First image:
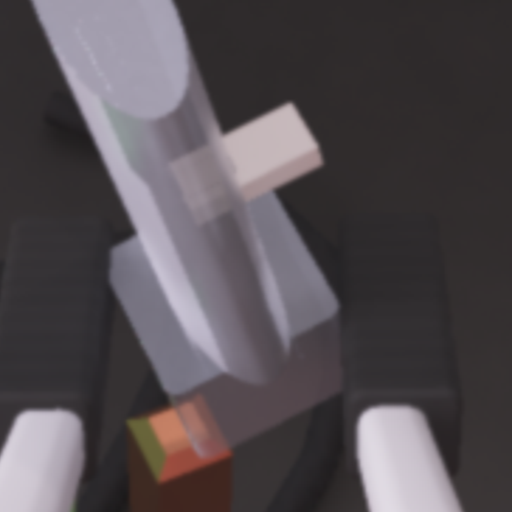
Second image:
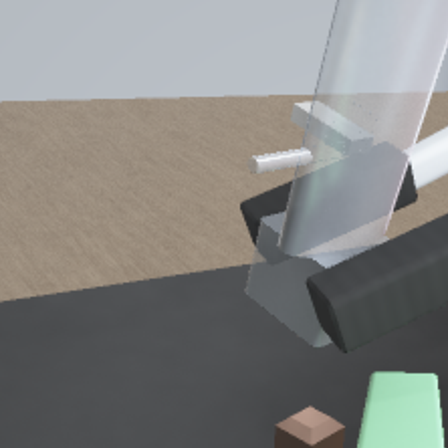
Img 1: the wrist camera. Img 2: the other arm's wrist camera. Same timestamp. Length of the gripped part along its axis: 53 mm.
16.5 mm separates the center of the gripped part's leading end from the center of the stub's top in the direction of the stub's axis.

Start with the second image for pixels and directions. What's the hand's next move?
Swing the gripped part's rear end 10.5° left and 8.7° away from the camera, pivoting on its bottom. Shift the gripped part 0.6 mm right and 6.5 mm towards the camera. Then slide it straight on.
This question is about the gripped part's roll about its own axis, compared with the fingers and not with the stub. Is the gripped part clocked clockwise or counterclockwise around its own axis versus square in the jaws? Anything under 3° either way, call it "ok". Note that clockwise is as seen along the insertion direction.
counterclockwise
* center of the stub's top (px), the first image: (179, 428)
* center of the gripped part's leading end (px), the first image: (246, 352)
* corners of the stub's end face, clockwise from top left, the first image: (148, 418), (191, 402), (210, 438), (167, 455)
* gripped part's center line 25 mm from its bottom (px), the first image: (188, 211)
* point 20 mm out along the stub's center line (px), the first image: (178, 310)
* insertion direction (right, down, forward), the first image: [-0.03, 0.60, 0.80]
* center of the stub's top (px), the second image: (310, 417)
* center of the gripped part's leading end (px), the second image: (314, 306)
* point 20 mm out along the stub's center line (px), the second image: (318, 303)
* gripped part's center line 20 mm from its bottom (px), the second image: (347, 194)
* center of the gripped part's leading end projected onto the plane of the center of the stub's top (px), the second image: (308, 396)
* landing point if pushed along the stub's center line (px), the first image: (242, 447)
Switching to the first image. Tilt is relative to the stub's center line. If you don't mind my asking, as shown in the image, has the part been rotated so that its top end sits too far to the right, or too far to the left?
Its top end sits 12.1° too far to the left.
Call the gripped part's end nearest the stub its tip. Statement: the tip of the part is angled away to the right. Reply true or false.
true
